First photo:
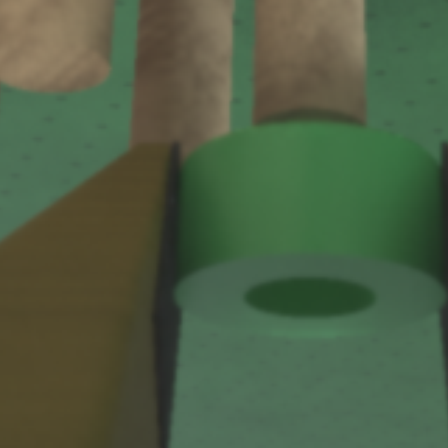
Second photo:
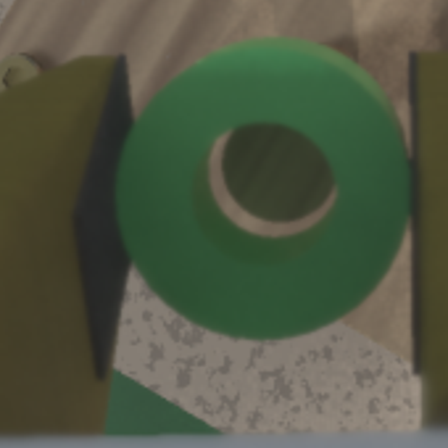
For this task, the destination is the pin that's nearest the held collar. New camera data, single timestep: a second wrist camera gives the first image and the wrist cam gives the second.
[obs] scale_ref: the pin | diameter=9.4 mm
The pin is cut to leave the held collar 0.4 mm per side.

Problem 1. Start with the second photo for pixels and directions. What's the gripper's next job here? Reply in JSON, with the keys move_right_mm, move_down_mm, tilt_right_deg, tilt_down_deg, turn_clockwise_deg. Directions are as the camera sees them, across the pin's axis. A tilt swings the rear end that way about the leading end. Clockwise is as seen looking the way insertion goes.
{"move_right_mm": 0.1, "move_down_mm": 0.1, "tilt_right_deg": 0, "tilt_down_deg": 0, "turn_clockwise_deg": 0}
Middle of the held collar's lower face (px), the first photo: (310, 171)
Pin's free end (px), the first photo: (309, 131)
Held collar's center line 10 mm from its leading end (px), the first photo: (310, 296)
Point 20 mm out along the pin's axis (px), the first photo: (309, 385)
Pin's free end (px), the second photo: (280, 164)
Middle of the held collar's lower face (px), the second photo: (275, 170)
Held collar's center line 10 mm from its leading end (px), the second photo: (264, 193)
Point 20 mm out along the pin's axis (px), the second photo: (255, 213)
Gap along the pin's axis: 3 mm
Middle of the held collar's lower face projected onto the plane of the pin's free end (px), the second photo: (279, 163)
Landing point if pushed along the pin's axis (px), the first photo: (310, 131)
